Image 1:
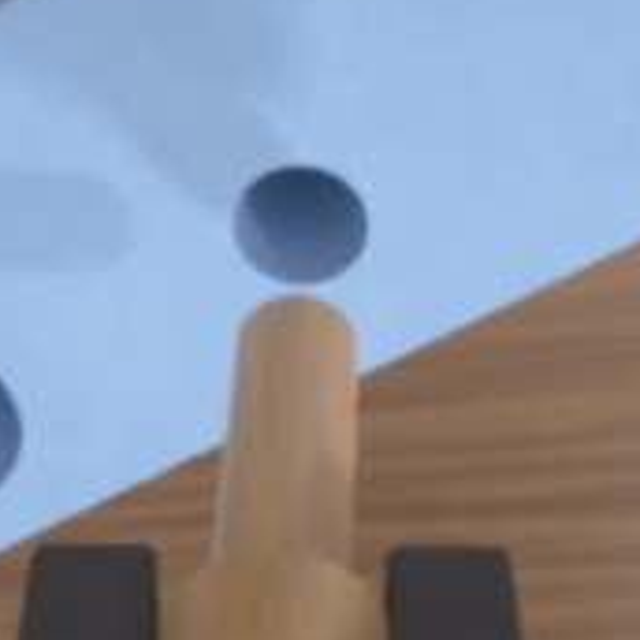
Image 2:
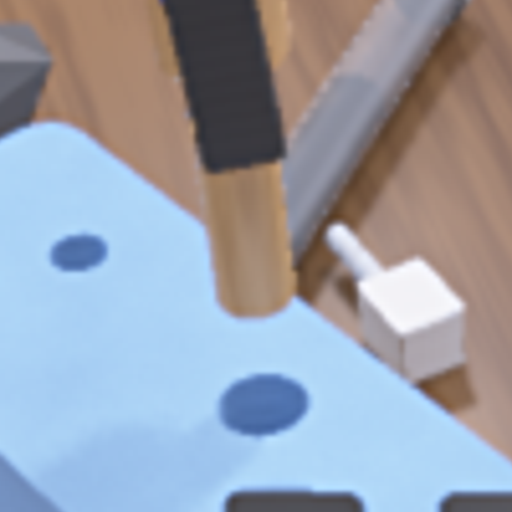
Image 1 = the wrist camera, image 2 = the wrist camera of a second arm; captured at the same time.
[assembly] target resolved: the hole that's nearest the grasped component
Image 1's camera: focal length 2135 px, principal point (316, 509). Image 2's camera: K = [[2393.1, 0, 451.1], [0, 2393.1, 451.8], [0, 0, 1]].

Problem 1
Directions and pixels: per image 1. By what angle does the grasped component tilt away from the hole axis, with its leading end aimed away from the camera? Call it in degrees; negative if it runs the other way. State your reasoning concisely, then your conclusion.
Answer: If it were straight, the grasped component would be seen about 33° from end-on
It's seen about 33° from end-on
Its rear end leans 33 - 33 = 0°
Answer: 0
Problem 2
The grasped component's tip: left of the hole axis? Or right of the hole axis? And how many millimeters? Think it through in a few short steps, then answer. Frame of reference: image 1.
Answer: Leading end at (296, 346), hole at (300, 226)
Gap along the axis ≈ 20.2 mm
Pushed straight in, it lands at (304, 235)
Its miss has a component of 4.6 px right
Scale that way ≈ 10.14 px/mm
Offset = 4.6 / 10.14 = 0.5 mm
Answer: right, 0.5 mm
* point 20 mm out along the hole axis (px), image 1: (292, 335)
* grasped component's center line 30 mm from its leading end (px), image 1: (282, 550)
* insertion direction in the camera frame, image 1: [0.03, -0.60, 0.80]
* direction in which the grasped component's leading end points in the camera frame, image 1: [0.03, -0.60, 0.80]
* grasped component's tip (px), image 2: (255, 294)
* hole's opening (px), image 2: (263, 404)
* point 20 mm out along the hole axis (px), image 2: (248, 298)
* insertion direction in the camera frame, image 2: [0.05, 0.72, 0.69]
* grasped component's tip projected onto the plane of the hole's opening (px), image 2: (270, 401)
